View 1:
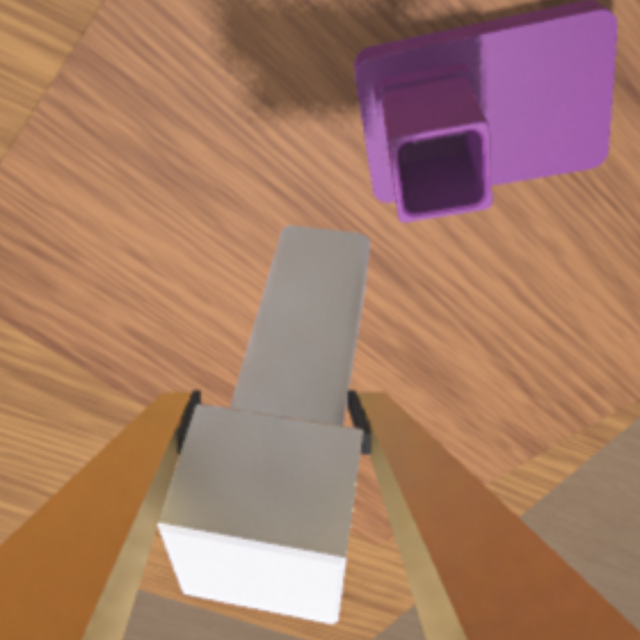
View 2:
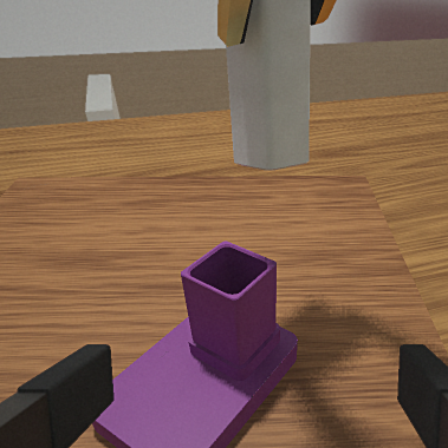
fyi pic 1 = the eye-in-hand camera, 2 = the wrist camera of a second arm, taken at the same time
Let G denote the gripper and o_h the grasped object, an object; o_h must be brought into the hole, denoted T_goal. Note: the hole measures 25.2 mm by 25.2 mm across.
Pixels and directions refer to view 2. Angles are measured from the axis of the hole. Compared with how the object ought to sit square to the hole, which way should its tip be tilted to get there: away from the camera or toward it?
Away from the camera
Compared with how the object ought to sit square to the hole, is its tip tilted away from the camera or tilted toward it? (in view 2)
Toward it
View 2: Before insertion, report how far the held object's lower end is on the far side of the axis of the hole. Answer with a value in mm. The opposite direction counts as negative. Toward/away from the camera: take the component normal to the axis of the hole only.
32.2
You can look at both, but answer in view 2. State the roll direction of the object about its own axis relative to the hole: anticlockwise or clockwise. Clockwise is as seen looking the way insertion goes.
Clockwise
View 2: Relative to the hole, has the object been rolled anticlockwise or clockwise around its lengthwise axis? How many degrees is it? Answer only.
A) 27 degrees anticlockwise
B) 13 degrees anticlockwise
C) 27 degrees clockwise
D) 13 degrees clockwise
D
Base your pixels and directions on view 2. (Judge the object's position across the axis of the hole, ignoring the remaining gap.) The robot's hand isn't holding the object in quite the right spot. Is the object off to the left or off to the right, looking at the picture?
It's off to the right.
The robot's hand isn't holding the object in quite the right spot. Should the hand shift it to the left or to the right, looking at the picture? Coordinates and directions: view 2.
It should shift it to the left.
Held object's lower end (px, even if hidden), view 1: (324, 260)
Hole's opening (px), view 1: (441, 175)
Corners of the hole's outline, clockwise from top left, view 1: (395, 144), (482, 128), (485, 204), (405, 217)
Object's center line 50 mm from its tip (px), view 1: (292, 403)
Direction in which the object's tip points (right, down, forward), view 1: [0.20, -0.74, 0.64]
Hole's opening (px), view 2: (229, 267)
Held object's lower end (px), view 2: (271, 163)
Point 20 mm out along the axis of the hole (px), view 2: (226, 226)
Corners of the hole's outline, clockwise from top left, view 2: (185, 272), (225, 243), (271, 262), (234, 295)
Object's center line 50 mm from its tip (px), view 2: (267, 27)
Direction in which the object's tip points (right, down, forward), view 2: [0.01, 0.89, 0.45]
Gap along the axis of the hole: 31.0 mm
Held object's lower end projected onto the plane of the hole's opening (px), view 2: (271, 224)
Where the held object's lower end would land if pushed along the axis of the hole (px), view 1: (325, 208)
